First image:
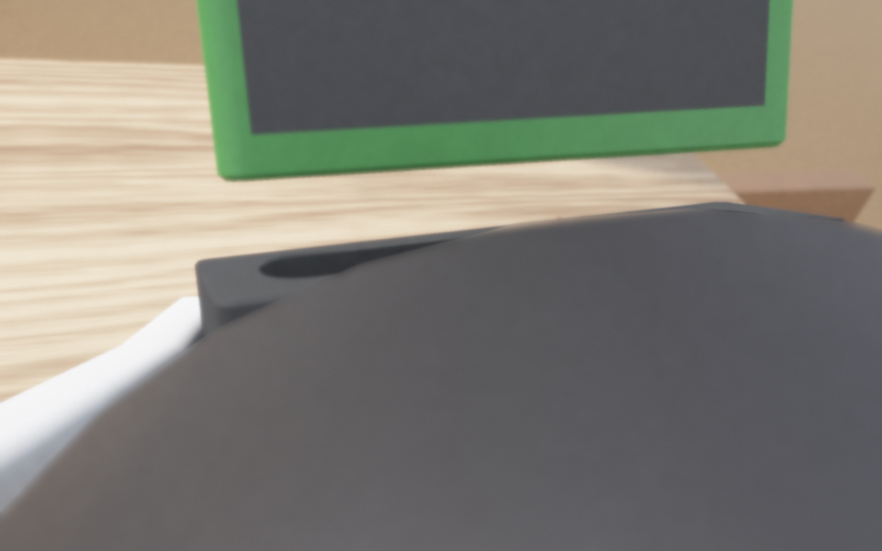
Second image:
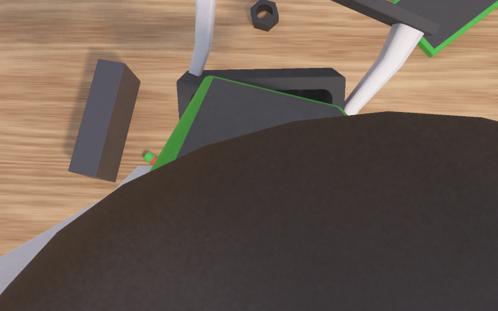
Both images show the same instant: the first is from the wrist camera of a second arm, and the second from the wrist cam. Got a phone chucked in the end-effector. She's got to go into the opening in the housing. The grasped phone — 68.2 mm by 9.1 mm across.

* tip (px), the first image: [511, 161]
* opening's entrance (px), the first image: [537, 238]
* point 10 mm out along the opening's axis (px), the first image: [537, 160]
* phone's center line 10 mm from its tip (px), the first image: [508, 75]
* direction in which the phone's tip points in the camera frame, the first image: [0.05, 0.97, 0.23]
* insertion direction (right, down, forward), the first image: [0.04, 0.97, 0.23]
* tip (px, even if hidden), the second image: [273, 99]
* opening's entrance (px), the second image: [261, 102]
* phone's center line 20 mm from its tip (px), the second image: [275, 109]
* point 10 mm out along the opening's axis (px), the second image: [261, 106]
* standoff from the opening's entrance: 10.4 mm
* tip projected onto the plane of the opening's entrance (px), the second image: [272, 95]
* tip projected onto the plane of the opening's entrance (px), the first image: [512, 247]
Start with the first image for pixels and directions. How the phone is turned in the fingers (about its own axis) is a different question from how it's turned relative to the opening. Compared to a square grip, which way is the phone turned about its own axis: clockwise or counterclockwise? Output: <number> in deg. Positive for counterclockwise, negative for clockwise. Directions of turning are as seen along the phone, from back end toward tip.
-15
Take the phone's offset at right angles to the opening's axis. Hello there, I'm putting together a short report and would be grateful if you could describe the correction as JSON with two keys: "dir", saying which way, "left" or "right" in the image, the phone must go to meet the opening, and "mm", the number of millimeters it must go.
{"dir": "right", "mm": 3.2}
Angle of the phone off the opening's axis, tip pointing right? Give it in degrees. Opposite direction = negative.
1
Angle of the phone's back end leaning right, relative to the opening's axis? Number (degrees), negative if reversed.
-1
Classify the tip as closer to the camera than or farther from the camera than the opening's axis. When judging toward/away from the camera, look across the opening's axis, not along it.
closer
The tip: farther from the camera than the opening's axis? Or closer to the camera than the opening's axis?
closer
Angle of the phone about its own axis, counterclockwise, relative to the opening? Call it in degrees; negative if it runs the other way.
-15
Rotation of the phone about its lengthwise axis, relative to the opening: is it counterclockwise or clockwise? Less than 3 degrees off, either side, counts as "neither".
clockwise
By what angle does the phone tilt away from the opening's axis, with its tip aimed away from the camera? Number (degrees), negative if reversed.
0
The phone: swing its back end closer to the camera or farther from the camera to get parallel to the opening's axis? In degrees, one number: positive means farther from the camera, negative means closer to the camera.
0
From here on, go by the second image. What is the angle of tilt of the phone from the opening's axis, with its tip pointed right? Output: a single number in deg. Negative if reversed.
-1
